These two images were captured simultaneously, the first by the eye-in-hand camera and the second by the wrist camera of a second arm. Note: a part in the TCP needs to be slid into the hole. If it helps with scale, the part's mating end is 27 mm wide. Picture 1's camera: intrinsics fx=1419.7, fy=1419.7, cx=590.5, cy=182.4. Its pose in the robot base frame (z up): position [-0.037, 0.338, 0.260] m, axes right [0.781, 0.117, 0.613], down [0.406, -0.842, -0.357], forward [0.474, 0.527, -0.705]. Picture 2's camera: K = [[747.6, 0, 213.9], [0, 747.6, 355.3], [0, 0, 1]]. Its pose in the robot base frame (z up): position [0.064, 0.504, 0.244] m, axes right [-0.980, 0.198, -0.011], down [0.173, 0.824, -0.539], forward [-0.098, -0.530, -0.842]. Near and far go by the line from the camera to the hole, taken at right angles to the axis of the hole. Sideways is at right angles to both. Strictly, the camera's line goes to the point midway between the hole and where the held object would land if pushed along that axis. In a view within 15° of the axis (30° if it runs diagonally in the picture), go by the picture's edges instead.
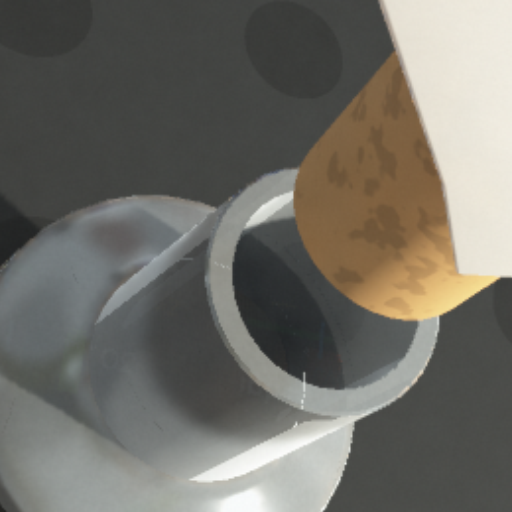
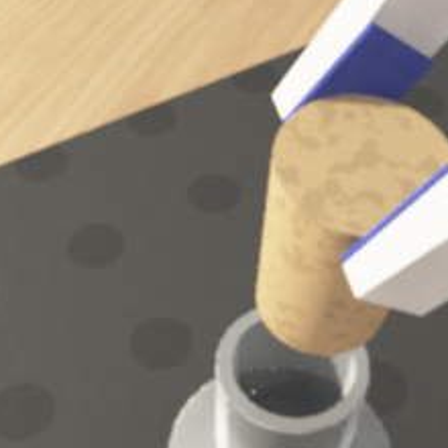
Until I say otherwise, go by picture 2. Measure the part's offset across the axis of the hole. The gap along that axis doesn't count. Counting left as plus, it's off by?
-3.4 mm
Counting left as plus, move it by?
3.4 mm
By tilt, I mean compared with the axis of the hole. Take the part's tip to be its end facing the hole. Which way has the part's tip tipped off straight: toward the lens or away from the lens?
Away from the lens, by 4°.
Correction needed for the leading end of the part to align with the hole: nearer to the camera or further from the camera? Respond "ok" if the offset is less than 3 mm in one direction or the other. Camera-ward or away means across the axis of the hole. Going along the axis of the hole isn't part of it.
ok
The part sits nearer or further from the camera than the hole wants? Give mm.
Further, 1.9 mm.
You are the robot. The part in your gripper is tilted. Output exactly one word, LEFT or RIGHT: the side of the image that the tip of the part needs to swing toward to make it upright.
RIGHT
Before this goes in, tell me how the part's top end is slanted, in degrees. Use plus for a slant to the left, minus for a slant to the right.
-5°
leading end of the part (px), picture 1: (391, 221)
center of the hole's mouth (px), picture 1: (330, 287)
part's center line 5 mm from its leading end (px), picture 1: (412, 202)
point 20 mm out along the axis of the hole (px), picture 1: (409, 237)
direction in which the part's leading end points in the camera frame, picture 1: [-0.58, 0.45, 0.68]
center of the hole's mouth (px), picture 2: (293, 363)
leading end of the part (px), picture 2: (320, 299)
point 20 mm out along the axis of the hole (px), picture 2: (301, 310)
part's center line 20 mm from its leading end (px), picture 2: (340, 237)
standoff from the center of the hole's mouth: 22.2 mm
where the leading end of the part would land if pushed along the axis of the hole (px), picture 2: (309, 358)
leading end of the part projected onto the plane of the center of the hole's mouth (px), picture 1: (303, 279)
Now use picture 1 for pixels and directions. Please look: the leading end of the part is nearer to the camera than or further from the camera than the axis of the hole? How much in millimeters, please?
nearer, 2.7 mm
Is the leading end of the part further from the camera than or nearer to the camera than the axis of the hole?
nearer
